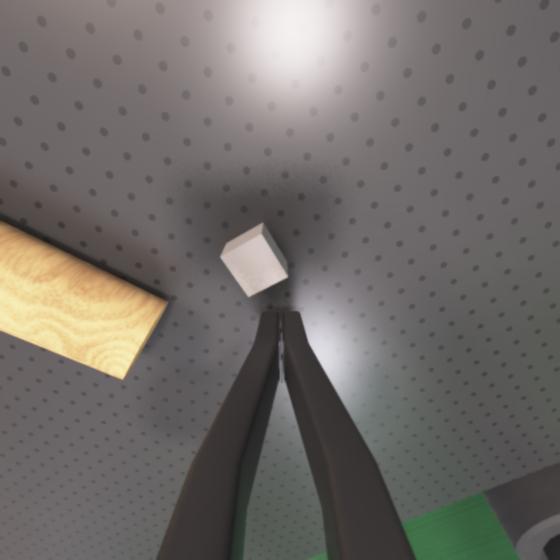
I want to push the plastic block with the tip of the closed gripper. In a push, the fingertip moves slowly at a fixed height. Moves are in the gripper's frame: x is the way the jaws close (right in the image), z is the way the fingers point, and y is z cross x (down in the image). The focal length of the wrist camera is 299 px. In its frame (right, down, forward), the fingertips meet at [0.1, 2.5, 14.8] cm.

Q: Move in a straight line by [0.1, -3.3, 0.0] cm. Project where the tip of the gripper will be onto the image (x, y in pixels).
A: [281, 269]

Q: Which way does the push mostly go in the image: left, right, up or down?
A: up

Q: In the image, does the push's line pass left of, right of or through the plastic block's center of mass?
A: Right of it

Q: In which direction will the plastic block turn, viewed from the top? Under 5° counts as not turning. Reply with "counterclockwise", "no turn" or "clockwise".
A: counterclockwise

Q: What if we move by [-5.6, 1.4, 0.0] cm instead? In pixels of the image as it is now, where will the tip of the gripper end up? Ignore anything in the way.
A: [173, 355]

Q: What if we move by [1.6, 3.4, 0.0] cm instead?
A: [311, 381]
